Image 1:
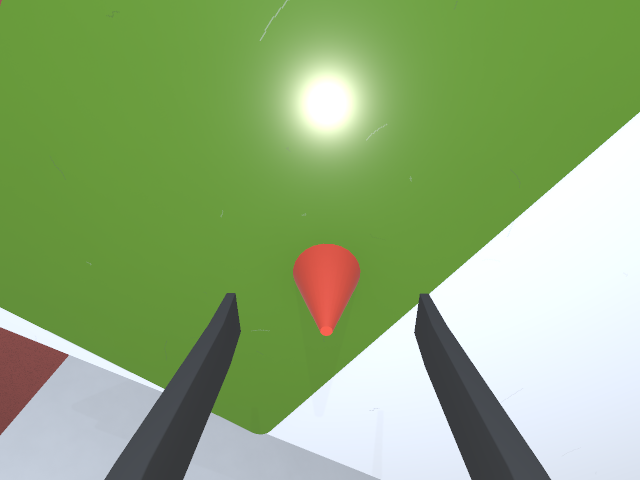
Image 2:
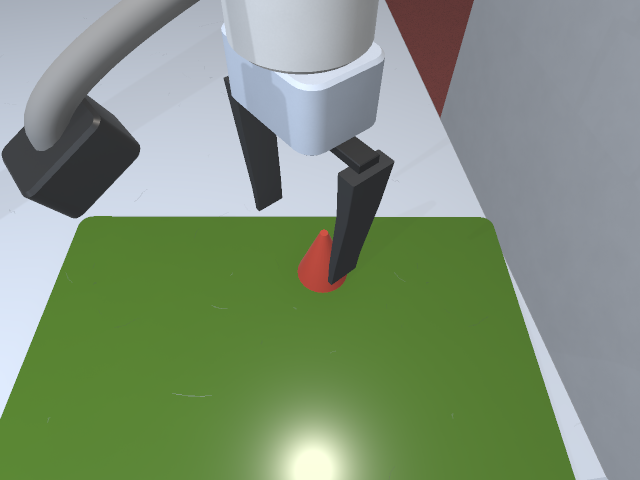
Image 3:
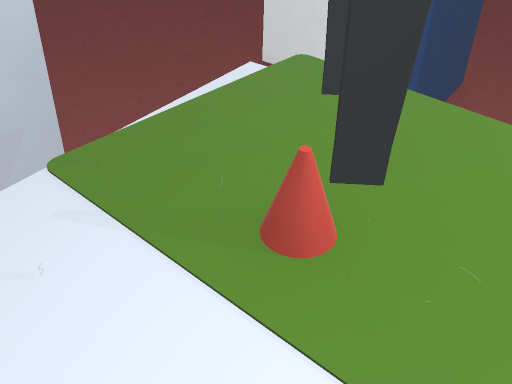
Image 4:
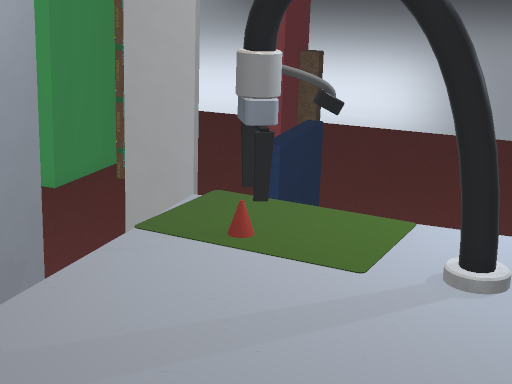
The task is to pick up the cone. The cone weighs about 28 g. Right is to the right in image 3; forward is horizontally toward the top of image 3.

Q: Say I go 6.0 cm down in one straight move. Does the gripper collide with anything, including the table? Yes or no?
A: No
